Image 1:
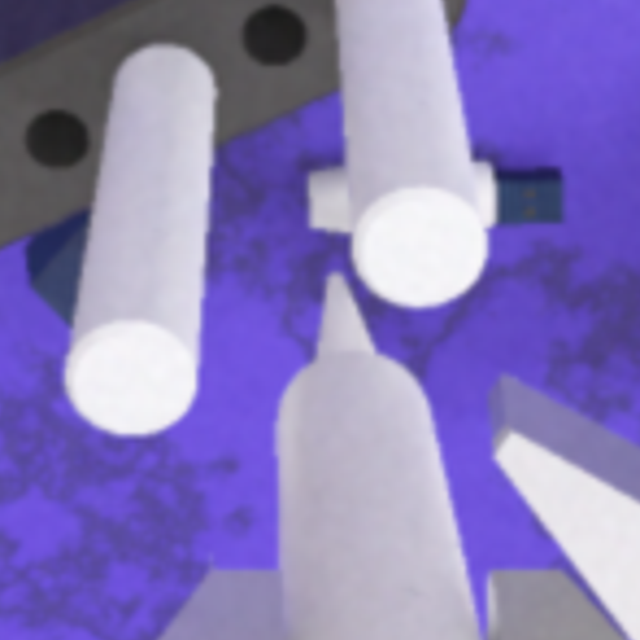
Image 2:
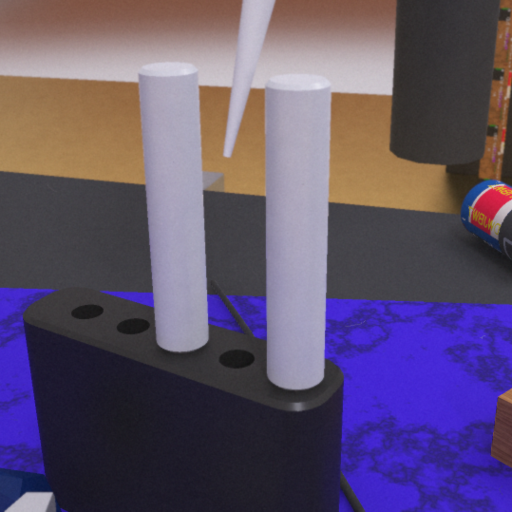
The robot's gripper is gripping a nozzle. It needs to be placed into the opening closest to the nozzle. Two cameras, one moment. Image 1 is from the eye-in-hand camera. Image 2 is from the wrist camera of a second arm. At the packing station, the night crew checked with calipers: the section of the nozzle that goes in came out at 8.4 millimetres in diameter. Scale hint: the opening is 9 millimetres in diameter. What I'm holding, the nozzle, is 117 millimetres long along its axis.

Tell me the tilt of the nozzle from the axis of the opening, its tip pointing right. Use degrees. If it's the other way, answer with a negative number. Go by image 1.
-1
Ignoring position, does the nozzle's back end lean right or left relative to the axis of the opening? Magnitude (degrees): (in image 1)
1° right
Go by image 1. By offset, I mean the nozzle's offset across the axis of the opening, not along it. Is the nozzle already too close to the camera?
No
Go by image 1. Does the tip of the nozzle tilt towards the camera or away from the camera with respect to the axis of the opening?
Away
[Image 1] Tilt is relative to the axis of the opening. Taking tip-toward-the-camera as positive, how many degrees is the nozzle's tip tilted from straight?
-15 degrees
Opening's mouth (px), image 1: [274, 35]
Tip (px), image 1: [336, 280]
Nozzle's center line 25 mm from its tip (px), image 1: [344, 350]
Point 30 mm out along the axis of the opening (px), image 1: [274, 136]
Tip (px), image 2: [226, 156]
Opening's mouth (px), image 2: [236, 358]
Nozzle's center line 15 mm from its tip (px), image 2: [241, 86]
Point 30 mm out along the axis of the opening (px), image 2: [234, 248]
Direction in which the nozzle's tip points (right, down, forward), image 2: [-0.21, 0.95, 0.25]
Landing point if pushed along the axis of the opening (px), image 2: [232, 377]
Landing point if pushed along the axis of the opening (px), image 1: [325, 70]
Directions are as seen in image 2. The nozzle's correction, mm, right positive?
1.1 mm
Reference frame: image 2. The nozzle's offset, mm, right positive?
-1.1 mm
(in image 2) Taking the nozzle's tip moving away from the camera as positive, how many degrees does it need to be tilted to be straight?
7°
